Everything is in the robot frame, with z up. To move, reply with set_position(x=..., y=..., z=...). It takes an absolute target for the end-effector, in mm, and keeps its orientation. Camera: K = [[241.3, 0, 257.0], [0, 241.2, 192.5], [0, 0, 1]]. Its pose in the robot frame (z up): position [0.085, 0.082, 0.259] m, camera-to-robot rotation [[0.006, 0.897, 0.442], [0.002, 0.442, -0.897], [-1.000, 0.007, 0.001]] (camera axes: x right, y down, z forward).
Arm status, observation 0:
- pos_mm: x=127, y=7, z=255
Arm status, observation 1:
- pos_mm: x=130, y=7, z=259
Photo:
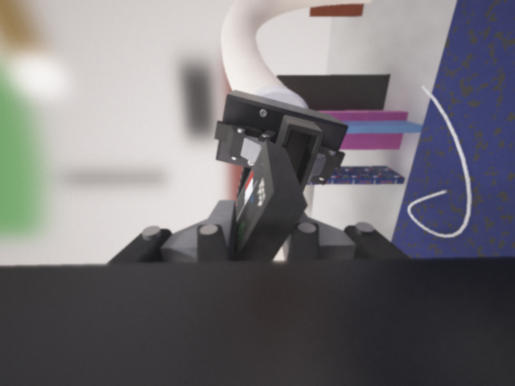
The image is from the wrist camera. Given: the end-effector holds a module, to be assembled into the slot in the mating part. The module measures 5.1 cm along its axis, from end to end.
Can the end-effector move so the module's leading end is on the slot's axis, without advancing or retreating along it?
set_position(x=129, y=7, z=243)
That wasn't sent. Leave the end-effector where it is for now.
set_position(x=130, y=7, z=259)
